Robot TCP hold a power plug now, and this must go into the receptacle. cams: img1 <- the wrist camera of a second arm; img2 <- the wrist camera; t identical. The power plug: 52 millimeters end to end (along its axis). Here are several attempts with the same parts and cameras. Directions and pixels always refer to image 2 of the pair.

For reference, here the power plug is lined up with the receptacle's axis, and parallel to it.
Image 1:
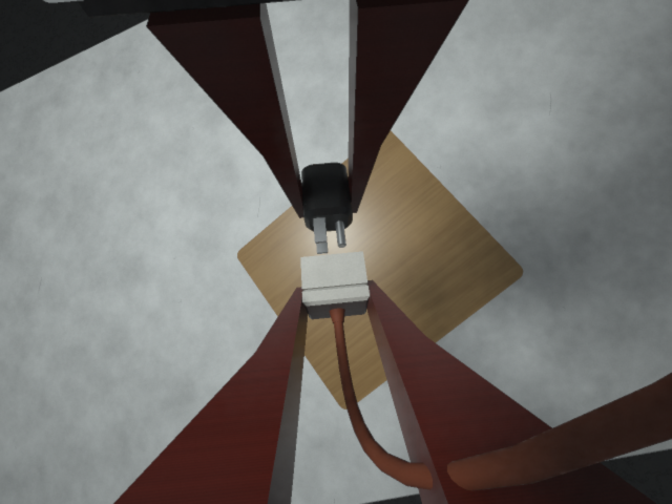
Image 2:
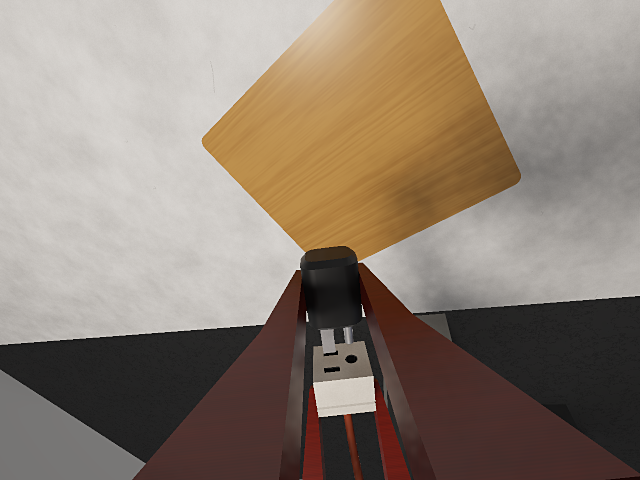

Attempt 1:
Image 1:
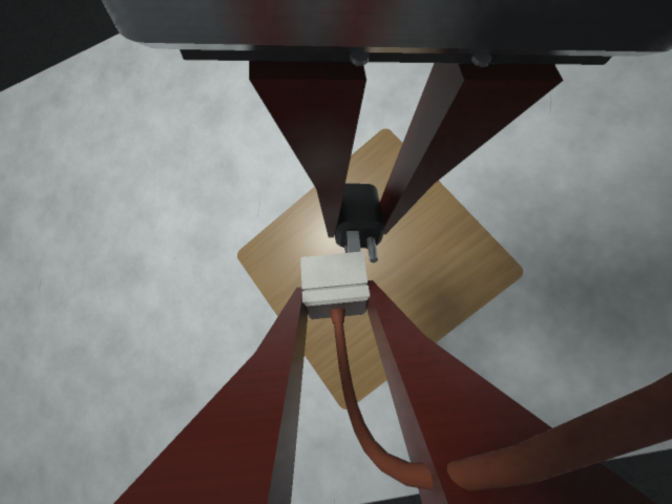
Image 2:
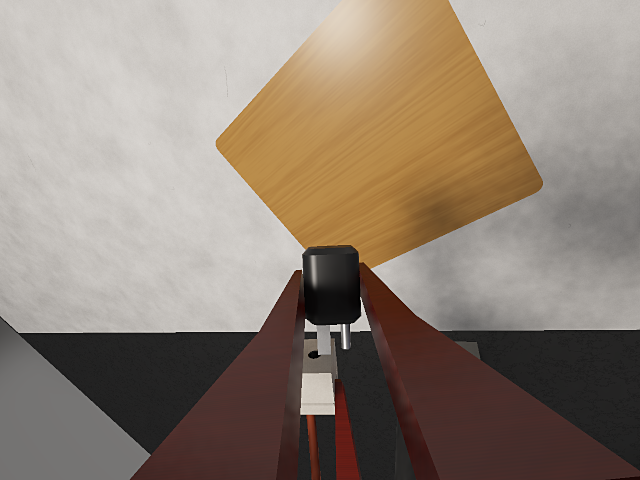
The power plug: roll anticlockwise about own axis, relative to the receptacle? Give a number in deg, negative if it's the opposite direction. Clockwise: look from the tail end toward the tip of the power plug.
+6
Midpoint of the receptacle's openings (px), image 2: (303, 354)
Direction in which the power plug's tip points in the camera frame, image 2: [0.05, 1.00, 0.04]

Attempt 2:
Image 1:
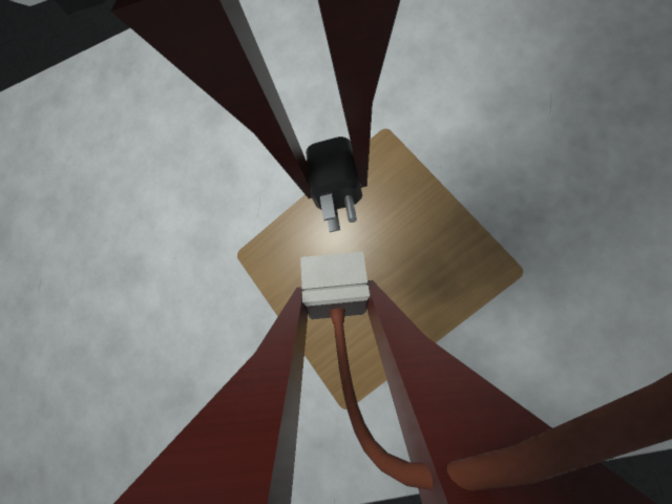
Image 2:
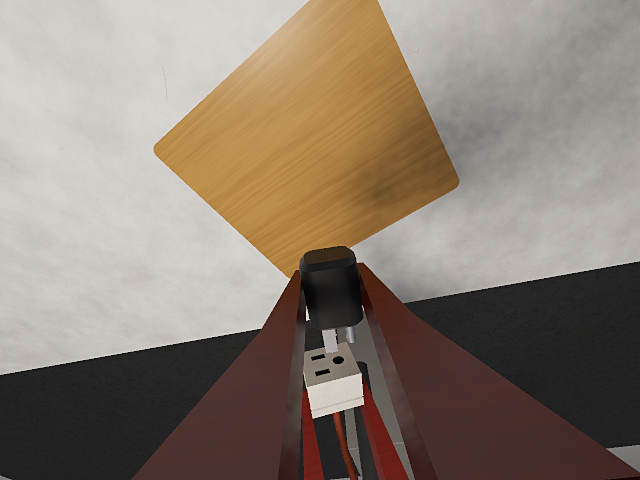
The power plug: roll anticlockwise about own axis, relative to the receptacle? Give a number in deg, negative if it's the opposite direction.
-11
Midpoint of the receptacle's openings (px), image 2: (328, 362)
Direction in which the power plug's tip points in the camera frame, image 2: [0.16, 0.93, 0.32]
